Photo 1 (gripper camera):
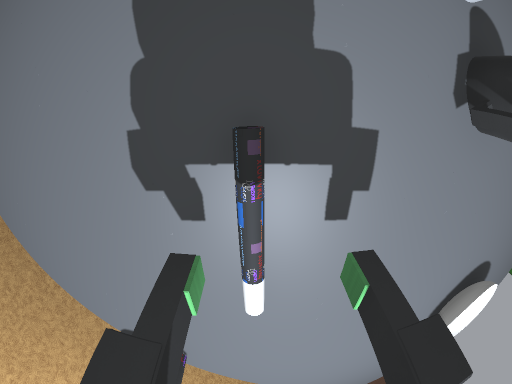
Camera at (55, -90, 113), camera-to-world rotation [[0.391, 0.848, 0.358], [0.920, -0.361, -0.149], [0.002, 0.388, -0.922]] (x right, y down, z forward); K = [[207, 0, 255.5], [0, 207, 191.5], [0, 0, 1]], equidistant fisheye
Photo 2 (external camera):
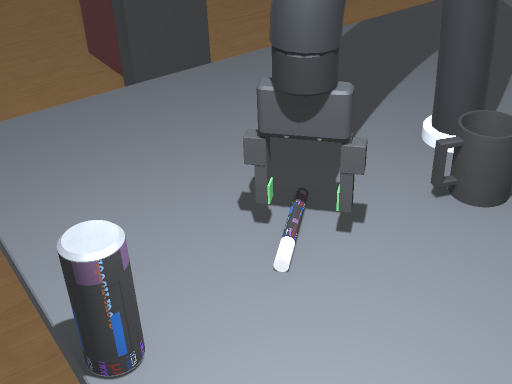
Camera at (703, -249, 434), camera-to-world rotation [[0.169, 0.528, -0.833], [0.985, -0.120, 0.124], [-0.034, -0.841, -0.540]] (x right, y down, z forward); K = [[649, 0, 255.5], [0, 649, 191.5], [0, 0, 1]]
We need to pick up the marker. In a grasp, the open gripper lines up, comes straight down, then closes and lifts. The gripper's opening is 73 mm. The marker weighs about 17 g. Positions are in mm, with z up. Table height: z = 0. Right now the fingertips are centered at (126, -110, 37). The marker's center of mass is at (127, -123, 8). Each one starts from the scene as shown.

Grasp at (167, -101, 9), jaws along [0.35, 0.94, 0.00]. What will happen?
A finger hits the marker on the way in.

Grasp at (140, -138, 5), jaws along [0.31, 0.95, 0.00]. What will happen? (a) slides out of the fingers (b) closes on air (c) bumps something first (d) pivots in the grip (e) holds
e

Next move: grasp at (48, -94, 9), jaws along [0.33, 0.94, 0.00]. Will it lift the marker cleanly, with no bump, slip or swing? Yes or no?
No

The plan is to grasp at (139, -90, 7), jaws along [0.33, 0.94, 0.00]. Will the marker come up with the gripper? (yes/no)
no

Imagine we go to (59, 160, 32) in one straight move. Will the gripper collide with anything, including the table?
Yes

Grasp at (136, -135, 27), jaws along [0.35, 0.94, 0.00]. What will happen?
The fingers miss it, and close on air.

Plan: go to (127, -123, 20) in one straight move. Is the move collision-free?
Yes

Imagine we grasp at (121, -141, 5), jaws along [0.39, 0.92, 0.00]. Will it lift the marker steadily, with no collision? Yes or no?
Yes

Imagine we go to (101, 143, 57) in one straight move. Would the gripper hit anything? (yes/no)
yes

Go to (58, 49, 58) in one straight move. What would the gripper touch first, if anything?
The mug
